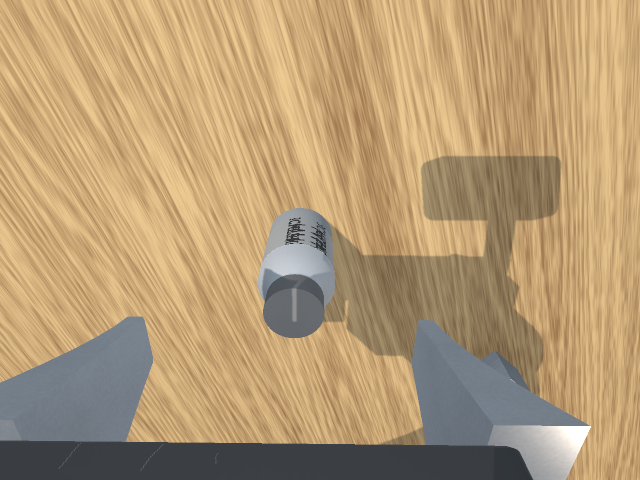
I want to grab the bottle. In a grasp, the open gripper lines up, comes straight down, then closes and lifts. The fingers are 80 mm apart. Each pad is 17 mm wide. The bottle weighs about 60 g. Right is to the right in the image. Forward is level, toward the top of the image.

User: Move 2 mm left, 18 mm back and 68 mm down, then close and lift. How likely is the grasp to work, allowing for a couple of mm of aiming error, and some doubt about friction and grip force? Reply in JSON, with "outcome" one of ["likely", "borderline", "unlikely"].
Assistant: {"outcome": "likely"}
